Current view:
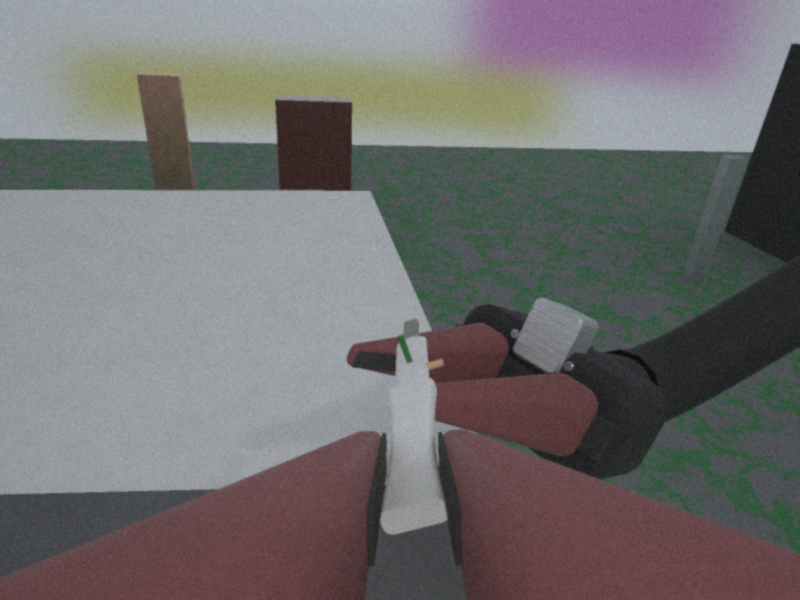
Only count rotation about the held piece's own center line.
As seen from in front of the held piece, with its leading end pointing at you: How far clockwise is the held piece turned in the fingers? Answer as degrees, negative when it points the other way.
17
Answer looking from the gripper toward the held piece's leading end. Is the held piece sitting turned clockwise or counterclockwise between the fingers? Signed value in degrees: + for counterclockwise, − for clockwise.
17
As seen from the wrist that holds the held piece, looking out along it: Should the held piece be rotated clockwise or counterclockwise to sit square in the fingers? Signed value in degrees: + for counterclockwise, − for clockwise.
-17
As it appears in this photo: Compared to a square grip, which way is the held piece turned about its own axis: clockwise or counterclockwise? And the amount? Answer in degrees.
Counterclockwise, 17°
